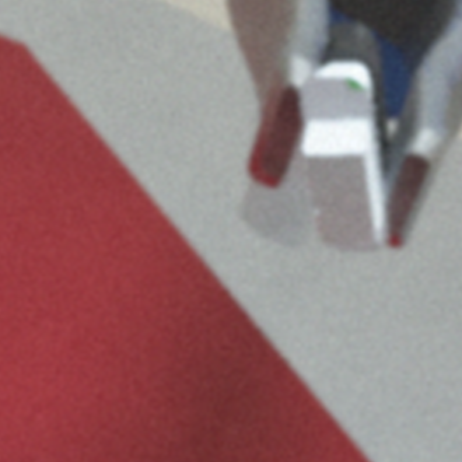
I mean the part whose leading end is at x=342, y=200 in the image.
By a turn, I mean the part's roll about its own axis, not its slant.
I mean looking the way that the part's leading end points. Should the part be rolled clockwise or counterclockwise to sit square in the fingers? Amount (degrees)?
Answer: 29 degrees counterclockwise
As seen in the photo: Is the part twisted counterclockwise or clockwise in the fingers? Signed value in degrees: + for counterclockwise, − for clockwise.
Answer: 29
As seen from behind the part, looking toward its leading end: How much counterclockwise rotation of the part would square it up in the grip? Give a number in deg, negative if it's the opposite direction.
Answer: 29
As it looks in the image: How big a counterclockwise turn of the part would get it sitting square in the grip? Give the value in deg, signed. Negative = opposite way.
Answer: -29
